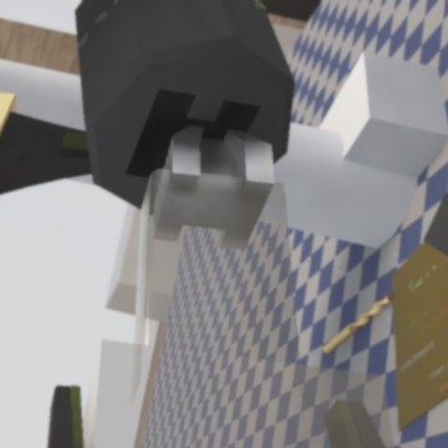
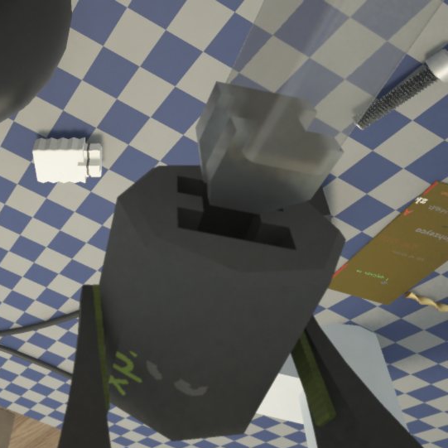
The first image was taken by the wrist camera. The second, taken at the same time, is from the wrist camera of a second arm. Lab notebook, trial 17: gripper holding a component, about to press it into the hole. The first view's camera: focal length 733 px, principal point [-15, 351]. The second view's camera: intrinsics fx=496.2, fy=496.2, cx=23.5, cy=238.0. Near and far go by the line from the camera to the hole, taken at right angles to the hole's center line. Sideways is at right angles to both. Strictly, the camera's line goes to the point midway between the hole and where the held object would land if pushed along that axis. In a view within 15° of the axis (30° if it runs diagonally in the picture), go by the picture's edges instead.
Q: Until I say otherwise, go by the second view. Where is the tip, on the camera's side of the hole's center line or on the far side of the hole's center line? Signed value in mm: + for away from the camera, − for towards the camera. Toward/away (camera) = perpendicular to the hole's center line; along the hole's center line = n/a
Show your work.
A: The second view: tip at [230, 193], hole at [230, 209]
The first view: tip at [209, 148], hole at [189, 141]
Let g be the gap along the axis, d the offset away from the second view's camera, and s the offset to the right in the second view
s ≈ -1.0 mm
In the second view it looks 2.7 mm out along the axis: 0.88 g + 0.47 d = 2.7
In the first view it looks 3.1 mm across the axis (right is positive): 0.7 d - 0.72 s = 3.1
Solving: g = 1.3 mm, d = 3.4 mm
=> 3.4
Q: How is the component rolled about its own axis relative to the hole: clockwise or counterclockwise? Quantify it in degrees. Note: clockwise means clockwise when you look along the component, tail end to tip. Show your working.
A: Across its tip, its midline runs from [205, 189] to [254, 198]
Matched to the hole, that would run from [205, 186] to [255, 201]
So it's rolled about 9° counterclockwise
=> Counterclockwise, 9 degrees
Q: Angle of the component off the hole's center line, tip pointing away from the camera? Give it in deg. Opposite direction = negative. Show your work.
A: If it were straight, the component would be seen about 63° from end-on
It's seen about 59° from end-on
Its tail end leans 63 - 59 = 4° towards the camera, so its tip points away from the camera
=> 4
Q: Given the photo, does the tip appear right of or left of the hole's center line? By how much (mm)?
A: Left, 1.0 mm
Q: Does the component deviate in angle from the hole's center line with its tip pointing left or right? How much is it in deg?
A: Left, 8 degrees
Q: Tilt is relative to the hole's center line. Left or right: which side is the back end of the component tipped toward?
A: Right
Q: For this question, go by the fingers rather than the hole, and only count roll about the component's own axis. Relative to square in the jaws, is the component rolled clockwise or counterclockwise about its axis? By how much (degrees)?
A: Counterclockwise, 2 degrees
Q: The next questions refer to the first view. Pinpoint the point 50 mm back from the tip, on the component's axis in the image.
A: [212, 371]
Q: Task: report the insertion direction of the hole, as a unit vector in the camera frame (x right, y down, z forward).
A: [0.03, -0.78, 0.62]
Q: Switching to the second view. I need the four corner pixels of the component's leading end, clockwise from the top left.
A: [201, 174], [249, 183], [260, 214], [210, 204]
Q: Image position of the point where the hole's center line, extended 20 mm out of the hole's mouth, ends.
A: [270, 103]
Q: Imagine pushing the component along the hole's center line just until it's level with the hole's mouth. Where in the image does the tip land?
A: [228, 199]
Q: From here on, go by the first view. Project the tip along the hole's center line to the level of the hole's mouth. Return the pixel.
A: [208, 144]
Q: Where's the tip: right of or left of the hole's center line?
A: Right
